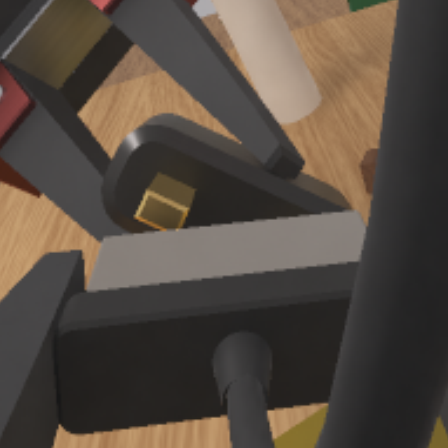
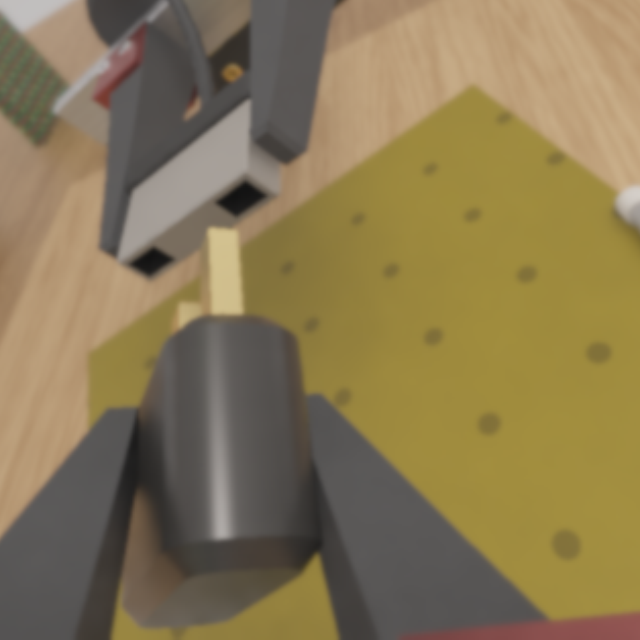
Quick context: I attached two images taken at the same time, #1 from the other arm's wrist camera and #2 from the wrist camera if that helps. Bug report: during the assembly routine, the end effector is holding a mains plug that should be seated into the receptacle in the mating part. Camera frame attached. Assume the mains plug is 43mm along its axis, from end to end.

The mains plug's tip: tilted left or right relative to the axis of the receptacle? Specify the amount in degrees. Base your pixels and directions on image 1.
Left, 1°

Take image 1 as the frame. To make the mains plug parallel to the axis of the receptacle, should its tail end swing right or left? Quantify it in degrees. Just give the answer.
Left, 1°

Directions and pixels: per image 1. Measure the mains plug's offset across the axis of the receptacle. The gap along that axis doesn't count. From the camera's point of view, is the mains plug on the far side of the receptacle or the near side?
The far side

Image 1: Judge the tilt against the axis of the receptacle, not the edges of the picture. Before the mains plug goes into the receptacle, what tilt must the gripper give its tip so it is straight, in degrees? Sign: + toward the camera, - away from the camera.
-10°

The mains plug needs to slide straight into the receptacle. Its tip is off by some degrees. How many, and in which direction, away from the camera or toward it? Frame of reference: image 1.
10 degrees, toward the camera.

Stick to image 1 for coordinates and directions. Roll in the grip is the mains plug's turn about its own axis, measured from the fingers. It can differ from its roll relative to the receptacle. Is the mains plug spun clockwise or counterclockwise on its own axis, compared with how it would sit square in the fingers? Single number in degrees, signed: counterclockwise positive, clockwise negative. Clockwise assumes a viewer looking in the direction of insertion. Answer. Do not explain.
-14

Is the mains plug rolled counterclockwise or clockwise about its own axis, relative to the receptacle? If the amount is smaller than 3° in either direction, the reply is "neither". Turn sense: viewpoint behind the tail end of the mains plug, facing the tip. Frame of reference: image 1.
Counterclockwise
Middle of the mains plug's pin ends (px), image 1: (235, 248)
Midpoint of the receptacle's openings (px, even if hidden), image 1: (235, 252)
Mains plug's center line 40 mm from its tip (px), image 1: (237, 194)
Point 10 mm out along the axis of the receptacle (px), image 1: (232, 221)
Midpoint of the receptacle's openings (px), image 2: (194, 232)
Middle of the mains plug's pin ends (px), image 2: (201, 276)
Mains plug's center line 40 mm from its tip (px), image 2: (210, 574)
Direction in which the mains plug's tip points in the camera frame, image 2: [-0.09, -0.76, 0.64]
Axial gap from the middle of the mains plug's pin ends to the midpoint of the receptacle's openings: 7 mm
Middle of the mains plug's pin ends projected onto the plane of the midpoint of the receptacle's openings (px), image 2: (205, 240)
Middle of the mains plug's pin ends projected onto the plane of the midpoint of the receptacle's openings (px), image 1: (237, 273)
